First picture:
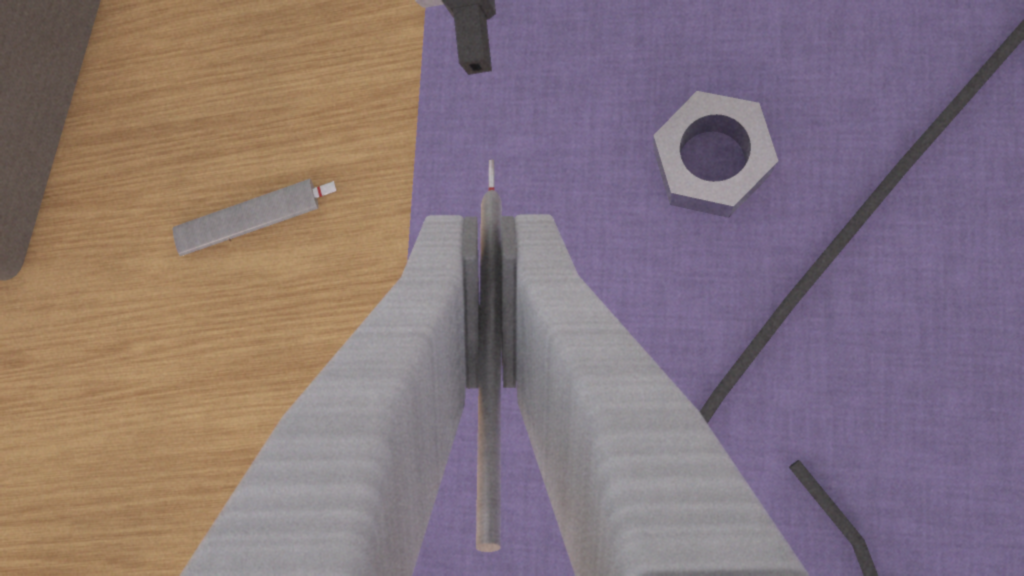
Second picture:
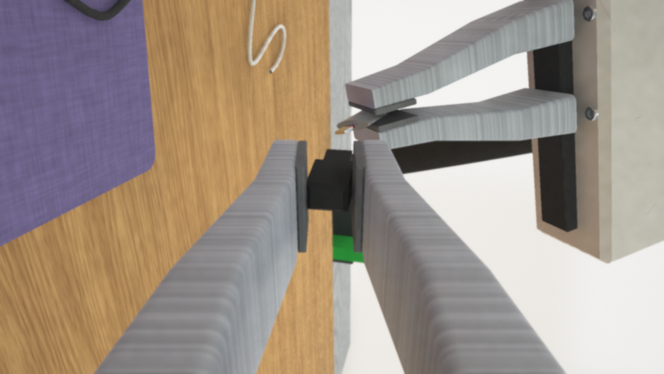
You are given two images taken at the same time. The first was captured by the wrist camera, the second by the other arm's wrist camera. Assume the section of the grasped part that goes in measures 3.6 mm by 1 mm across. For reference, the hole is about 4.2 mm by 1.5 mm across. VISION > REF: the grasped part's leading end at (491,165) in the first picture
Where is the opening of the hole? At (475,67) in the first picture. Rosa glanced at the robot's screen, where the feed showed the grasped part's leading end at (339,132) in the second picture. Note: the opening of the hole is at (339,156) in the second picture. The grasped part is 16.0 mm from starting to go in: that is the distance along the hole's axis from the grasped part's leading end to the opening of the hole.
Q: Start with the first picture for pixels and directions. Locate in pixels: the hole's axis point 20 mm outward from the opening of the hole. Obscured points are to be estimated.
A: (488,188)
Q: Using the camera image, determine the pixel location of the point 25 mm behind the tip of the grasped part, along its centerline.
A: (490,305)
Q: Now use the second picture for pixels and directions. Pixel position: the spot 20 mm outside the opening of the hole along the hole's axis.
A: (347,129)
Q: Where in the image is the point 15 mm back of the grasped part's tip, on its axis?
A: (362,119)
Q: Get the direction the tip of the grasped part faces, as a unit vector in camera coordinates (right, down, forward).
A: [-0.49, 0.37, -0.79]
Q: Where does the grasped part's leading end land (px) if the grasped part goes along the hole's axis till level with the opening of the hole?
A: (332,154)
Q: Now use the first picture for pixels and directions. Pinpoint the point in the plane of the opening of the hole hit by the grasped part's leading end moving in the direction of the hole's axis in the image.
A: (481,70)
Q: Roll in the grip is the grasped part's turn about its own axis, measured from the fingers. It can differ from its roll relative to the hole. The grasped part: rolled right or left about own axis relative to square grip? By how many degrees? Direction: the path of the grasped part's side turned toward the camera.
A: 1° right
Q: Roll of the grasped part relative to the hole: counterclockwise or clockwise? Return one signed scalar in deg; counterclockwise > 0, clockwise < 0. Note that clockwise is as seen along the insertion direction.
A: -14
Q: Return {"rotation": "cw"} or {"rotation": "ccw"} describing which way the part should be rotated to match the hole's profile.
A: {"rotation": "ccw"}
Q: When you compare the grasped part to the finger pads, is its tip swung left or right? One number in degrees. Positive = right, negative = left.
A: 1
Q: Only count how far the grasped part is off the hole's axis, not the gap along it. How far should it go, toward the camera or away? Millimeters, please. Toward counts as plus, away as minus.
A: +1.8 mm
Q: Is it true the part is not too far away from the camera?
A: No
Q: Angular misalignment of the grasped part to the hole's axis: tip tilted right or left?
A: Right
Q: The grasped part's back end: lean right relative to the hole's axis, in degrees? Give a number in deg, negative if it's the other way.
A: -6
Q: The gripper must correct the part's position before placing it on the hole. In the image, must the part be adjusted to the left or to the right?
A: To the left
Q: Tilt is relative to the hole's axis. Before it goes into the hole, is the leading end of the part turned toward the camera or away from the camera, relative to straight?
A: away
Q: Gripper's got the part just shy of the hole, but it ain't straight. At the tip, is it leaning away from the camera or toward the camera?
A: Away
